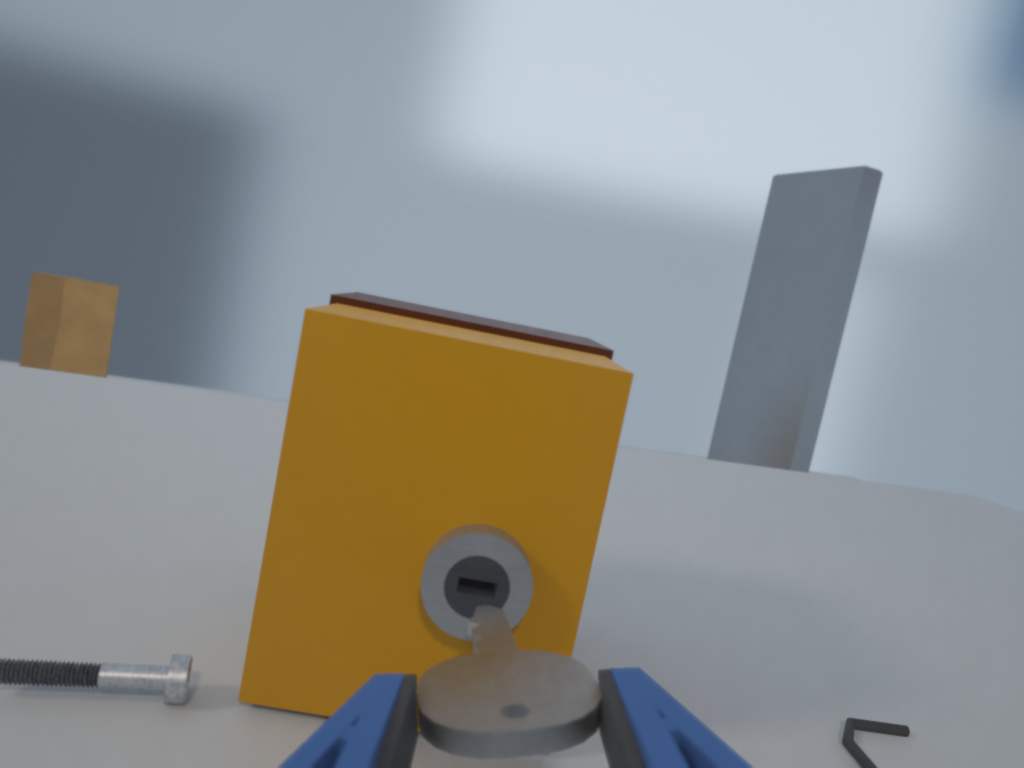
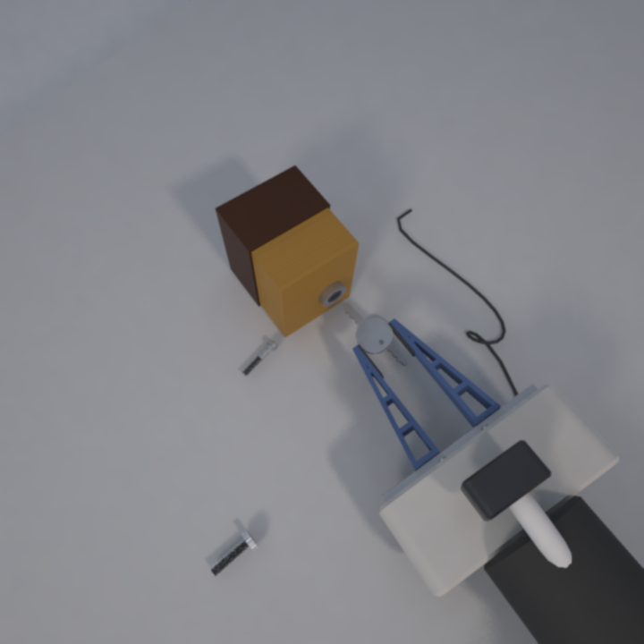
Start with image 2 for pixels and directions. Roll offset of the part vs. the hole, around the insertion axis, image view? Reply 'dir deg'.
ccw 12.6
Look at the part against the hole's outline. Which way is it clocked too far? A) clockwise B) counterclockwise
B
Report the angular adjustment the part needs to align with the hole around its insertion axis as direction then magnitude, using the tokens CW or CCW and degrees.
CW 12.6
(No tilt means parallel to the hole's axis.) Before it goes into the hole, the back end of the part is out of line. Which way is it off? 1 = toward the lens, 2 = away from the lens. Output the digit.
1
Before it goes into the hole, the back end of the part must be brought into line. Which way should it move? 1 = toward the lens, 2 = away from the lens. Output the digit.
2
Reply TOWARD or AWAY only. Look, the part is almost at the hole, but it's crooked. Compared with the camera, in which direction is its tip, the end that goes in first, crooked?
AWAY
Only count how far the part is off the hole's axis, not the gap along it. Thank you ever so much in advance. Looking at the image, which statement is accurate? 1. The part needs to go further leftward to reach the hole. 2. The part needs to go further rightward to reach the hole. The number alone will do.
1
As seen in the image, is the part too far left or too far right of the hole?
Too far right
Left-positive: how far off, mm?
-1 mm
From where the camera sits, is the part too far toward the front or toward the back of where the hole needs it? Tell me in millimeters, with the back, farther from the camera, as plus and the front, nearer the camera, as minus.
+2 mm
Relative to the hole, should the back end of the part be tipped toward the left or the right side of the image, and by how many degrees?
Toward the left side, 5.6 degrees
